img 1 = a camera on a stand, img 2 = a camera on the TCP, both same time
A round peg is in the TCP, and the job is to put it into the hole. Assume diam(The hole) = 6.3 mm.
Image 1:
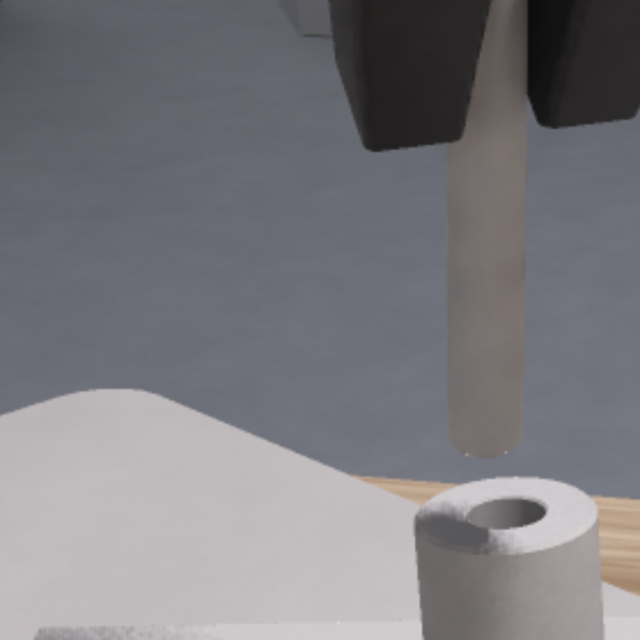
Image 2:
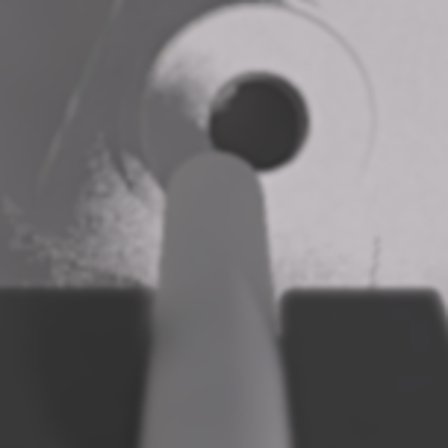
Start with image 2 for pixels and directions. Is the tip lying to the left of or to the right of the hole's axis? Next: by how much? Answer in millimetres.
left, 2.6 mm
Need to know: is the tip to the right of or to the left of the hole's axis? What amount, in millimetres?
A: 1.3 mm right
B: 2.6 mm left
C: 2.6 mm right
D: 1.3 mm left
B
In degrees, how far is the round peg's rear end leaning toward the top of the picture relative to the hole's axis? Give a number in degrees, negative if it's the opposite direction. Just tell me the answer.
-12
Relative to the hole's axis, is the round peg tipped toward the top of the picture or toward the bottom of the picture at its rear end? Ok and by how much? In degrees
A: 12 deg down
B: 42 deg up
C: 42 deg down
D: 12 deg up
A
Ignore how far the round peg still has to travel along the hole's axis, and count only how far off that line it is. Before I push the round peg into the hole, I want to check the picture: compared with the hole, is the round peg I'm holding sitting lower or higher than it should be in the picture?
lower
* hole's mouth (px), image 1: (506, 511)
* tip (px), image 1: (485, 442)
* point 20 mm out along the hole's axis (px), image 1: (490, 275)
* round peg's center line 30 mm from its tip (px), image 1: (486, 92)
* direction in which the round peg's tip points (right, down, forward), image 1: [-0.10, 0.83, 0.55]
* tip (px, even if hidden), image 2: (215, 198)
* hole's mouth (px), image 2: (258, 121)
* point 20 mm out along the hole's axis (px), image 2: (265, 113)
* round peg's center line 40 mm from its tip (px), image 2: (215, 415)
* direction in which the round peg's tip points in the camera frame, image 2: [0.00, -0.26, 0.97]
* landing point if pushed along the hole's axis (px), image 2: (215, 196)
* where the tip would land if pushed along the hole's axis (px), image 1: (491, 539)
